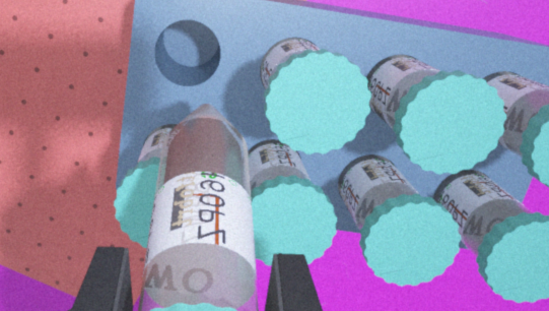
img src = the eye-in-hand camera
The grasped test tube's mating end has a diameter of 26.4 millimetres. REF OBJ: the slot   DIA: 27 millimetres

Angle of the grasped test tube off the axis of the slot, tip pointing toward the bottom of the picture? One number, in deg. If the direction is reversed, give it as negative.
-17
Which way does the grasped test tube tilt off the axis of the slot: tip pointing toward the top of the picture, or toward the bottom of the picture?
up
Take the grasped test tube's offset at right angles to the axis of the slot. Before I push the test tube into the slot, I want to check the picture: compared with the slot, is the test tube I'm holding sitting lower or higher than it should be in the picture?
lower
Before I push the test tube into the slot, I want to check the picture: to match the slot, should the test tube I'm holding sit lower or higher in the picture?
higher
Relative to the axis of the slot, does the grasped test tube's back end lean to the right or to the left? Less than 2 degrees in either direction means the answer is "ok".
ok
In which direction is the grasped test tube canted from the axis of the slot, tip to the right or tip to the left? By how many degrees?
right, 1 degree
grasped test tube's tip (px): (206,111)
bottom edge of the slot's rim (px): (188,86)
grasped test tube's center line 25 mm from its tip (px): (204,156)
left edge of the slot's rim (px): (154,53)
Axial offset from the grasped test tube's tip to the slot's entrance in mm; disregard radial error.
Hard to tell when looking along the axis: roughly 27 to 50 mm. A side view would settle it.
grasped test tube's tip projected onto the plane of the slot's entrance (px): (207,84)
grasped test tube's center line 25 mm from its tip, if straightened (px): (205,134)
